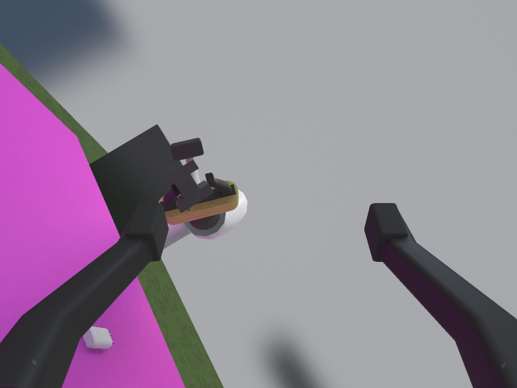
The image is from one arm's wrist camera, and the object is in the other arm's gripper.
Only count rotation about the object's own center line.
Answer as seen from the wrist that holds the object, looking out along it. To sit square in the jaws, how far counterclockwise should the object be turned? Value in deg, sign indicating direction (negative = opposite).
+18
